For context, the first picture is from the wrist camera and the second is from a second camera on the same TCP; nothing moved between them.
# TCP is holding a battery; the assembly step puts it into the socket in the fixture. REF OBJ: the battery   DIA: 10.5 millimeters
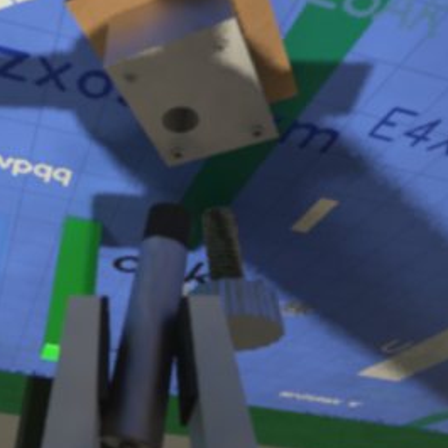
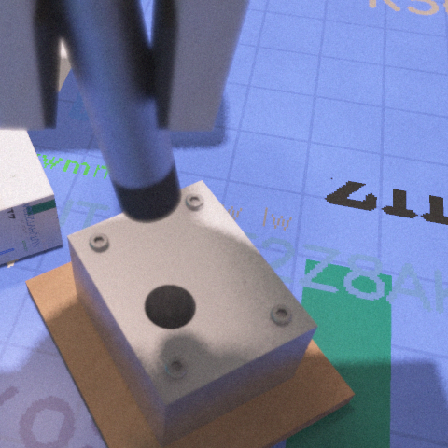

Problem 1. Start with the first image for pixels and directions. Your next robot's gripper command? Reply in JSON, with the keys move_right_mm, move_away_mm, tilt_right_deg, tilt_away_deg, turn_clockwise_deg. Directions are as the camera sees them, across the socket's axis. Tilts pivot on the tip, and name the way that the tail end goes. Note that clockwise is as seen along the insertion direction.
{"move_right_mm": 4.3, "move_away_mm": 1.8, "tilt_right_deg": 11, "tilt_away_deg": 1, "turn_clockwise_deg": 0}
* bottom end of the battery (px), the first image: (170, 214)
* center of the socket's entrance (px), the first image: (180, 120)
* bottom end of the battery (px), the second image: (150, 199)
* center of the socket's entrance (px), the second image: (170, 306)
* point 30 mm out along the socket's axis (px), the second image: (176, 217)
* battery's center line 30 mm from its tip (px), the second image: (109, 51)
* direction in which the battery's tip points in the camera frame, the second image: [0.19, 0.56, 0.81]
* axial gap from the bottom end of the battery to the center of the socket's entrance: 33 mm
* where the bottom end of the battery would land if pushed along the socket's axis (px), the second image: (148, 301)
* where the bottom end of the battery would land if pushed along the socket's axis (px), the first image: (165, 116)
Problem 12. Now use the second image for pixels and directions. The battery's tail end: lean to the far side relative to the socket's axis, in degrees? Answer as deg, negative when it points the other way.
-1
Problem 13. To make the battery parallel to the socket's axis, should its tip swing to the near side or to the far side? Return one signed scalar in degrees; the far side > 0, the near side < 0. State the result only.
-1
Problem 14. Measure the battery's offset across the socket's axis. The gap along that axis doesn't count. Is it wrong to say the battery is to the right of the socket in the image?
Yes
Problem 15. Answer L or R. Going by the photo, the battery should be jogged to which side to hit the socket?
R
